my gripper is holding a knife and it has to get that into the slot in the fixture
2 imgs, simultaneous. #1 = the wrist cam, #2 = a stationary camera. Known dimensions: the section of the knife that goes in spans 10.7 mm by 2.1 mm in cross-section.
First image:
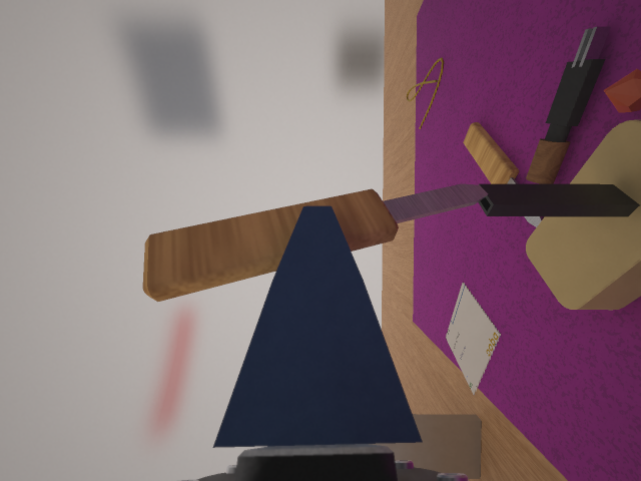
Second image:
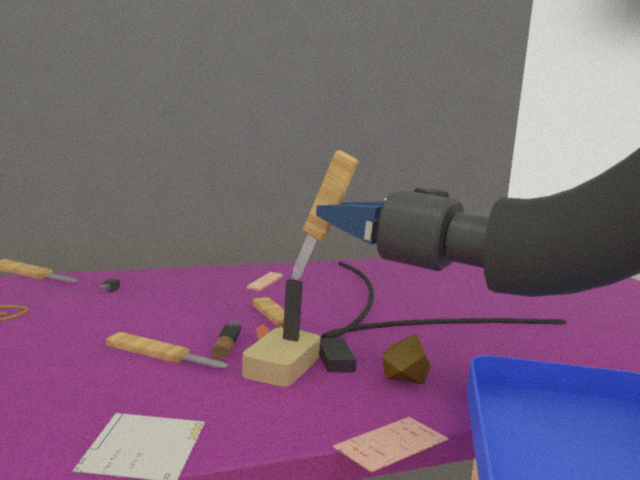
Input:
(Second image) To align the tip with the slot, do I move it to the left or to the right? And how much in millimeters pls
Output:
0 mm
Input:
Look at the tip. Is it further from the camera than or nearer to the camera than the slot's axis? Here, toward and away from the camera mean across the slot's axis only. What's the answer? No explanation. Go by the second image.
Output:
Further
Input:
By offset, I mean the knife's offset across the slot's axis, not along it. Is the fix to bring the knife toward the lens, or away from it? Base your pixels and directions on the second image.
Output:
Toward the lens, 4 mm.
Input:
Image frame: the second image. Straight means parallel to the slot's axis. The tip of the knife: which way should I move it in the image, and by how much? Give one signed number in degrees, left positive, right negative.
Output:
-18.1°
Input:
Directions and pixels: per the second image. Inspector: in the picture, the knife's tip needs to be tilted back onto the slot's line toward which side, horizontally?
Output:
Right
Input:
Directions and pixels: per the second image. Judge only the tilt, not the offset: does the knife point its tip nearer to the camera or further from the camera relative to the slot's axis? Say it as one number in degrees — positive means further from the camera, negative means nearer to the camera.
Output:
7.1
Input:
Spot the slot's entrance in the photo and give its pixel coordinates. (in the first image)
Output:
(482, 199)
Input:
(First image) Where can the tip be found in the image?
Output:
(483, 190)
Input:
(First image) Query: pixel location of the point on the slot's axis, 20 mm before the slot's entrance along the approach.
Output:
(436, 199)
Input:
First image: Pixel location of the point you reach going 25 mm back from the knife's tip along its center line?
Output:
(433, 202)
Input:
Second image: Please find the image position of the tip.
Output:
(295, 278)
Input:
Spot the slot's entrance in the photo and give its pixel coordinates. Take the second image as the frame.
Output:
(294, 280)
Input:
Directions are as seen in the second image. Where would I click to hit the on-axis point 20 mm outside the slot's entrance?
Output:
(295, 260)
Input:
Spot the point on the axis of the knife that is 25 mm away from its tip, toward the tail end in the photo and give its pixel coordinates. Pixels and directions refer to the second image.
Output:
(304, 256)
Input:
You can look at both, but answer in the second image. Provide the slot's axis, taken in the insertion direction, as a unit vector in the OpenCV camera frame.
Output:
[-0.07, 0.97, 0.23]
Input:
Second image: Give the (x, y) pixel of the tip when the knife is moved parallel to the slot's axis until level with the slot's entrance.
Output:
(294, 279)
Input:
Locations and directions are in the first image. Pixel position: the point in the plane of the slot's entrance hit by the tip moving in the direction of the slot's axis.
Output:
(485, 190)
